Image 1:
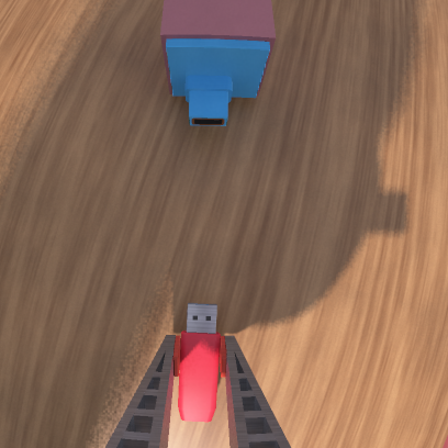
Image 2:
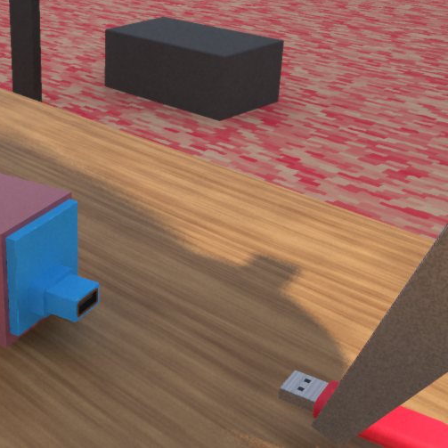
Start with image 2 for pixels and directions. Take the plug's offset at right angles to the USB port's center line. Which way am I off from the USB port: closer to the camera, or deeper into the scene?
Deeper into the scene.
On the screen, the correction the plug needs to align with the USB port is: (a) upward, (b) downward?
(a) upward
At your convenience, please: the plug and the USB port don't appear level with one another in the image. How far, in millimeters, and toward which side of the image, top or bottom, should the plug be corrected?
Toward the top, 4.1 mm
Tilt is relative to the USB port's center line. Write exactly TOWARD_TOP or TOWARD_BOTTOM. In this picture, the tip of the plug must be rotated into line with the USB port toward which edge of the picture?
TOWARD_BOTTOM
